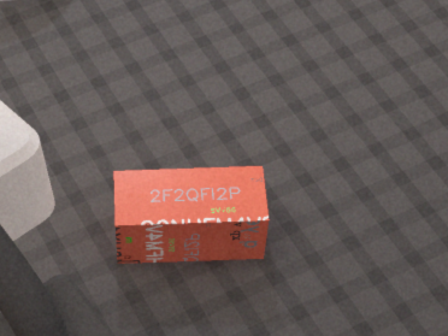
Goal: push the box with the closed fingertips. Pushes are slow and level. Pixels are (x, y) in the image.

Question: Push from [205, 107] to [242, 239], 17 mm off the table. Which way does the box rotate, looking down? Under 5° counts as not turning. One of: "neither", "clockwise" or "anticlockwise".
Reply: clockwise
